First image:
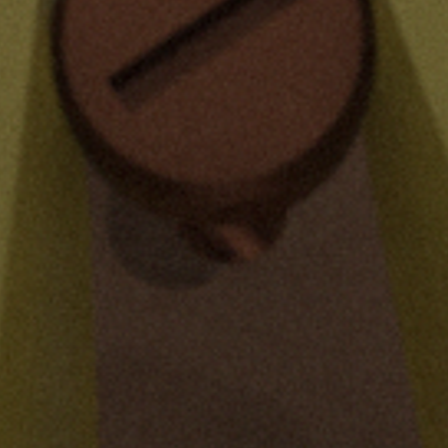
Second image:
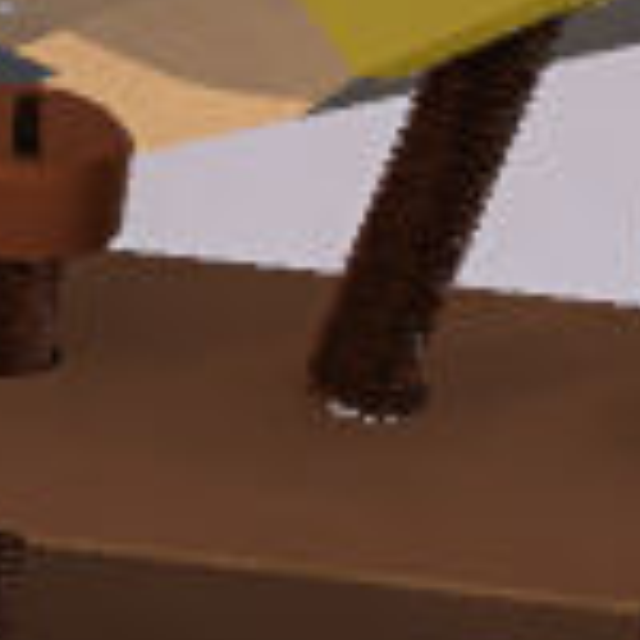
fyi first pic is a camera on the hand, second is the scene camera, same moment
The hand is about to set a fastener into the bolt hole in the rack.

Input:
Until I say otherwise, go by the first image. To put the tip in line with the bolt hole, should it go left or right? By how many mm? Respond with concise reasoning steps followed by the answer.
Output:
Tip at [229, 205], bolt hole at [173, 217]
Gap along the axis ≈ 1.1 mm
Pushed straight in, it lands at [225, 206]
Its miss has a component of 52.2 px right
Scale that way ≈ 14.68 px/mm
Offset = 52.2 / 14.68 = 3.6 mm
Final answer: left, 3.6 mm
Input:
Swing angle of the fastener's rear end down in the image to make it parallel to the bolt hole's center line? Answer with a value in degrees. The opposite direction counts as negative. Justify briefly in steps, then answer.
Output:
Tip at [229, 205]
30 mm back along its center line: [219, 101]
If it were straight, that would be at [356, 173]
The difference has a component of 71.2 px up in the image
At about 19.58 px/mm, that's 71.2 / 19.58 = 3.6 mm
Its rear end leans asin(3.6 / 30) = 7° that way, so its tip points down in the image
Final answer: 7
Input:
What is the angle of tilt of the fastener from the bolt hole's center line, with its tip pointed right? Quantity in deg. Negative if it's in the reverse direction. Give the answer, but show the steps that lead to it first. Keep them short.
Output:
Tip at [229, 205]
30 mm back along its center line: [219, 101]
If it were straight, that would be at [356, 173]
The difference has a component of 131.5 px left
At about 18.69 px/mm, that's 131.5 / 18.69 = 7.0 mm
Its rear end leans asin(7.0 / 30) = 13° that way, so its tip points right
Final answer: 13
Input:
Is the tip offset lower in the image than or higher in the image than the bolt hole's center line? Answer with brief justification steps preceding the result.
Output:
Tip at [229, 205], bolt hole at [173, 217]
Gap along the axis ≈ 1.1 mm
Pushed straight in, it lands at [225, 206]
Its miss has a component of 11.4 px up in the image
Scale that way ≈ 15.4 px/mm
Offset = 11.4 / 15.4 = 0.7 mm
Final answer: higher
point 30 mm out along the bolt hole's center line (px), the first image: [284, 189]
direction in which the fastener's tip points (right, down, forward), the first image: [0.03, 0.40, 0.92]
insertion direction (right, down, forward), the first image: [-0.21, 0.28, 0.94]
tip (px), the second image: [348, 393]
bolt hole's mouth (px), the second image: [364, 387]
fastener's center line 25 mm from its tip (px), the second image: [479, 81]
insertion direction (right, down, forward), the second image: [-0.04, 0.86, 0.50]
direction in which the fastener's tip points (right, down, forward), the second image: [-0.28, 0.87, 0.40]
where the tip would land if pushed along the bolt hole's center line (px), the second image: [345, 407]
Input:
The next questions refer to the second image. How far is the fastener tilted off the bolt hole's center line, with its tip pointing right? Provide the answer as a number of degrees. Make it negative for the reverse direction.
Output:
-13
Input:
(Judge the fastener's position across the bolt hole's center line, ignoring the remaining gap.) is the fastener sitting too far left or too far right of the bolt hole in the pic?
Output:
too far left
